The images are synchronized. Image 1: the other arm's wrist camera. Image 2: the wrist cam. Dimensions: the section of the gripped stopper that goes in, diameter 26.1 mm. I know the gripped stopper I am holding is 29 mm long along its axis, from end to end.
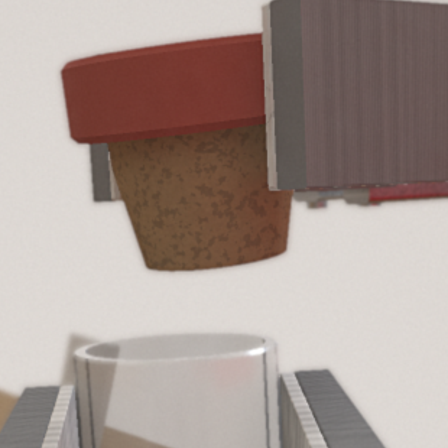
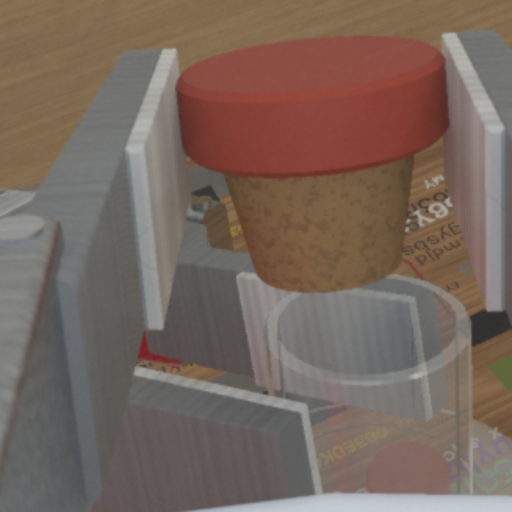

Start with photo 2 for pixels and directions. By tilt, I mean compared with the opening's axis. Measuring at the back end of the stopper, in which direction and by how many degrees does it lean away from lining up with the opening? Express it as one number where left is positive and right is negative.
+3°
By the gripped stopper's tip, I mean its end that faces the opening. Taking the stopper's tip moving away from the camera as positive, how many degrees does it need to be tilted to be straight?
6°
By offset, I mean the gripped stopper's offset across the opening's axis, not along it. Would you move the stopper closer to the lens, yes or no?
No
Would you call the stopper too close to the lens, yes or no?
Yes
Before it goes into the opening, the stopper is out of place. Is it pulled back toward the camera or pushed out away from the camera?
Pulled back
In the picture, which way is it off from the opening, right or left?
left
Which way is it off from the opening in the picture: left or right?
Left
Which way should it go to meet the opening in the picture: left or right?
Right
